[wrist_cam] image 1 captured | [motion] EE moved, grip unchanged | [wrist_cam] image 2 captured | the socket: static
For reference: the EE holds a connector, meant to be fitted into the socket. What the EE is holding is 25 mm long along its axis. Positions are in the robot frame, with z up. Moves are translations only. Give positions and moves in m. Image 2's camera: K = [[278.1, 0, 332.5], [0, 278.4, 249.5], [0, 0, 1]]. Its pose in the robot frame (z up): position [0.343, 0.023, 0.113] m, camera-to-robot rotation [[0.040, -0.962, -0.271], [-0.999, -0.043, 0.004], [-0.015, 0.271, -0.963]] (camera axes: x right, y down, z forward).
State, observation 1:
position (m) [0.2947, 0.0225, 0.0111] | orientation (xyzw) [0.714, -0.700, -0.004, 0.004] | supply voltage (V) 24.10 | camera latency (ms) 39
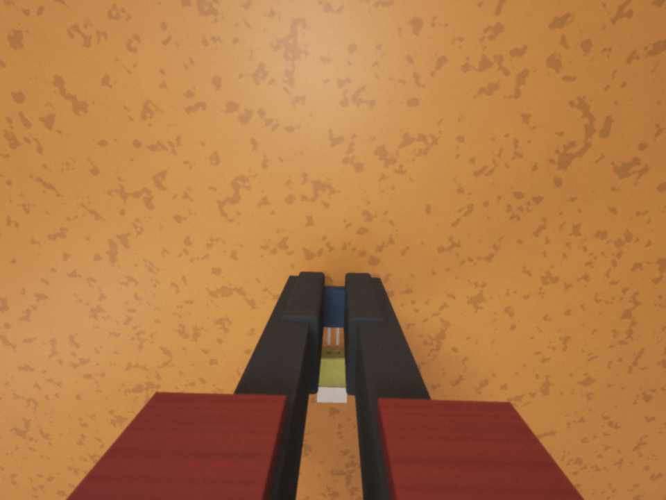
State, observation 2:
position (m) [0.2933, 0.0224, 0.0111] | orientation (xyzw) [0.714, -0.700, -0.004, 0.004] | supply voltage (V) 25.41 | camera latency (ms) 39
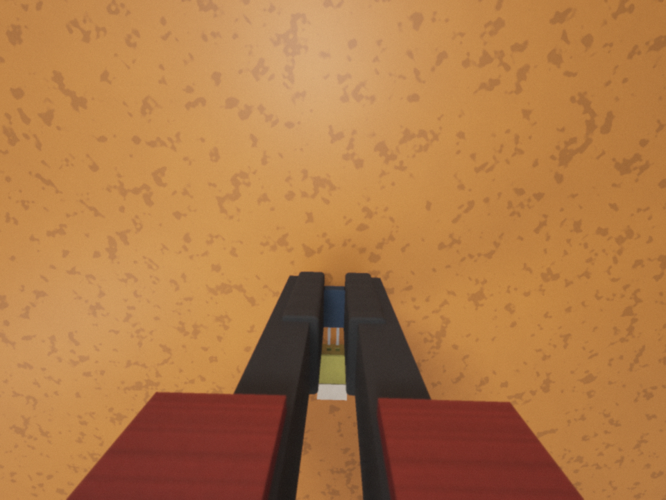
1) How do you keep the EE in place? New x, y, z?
[0.2933, 0.0224, 0.0111]
